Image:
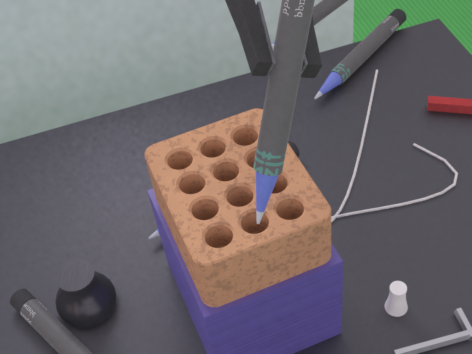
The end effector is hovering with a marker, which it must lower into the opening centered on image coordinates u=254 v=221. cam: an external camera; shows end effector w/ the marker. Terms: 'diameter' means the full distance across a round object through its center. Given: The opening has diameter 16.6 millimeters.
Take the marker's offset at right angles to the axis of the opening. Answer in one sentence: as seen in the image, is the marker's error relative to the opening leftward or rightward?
Its error is rightward.
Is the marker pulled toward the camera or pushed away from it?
pulled
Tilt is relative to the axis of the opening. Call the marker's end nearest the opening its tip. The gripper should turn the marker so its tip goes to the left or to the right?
So the tip goes to the right.
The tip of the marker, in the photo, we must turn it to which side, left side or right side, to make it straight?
right
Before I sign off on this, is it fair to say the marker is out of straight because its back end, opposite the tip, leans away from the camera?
Yes
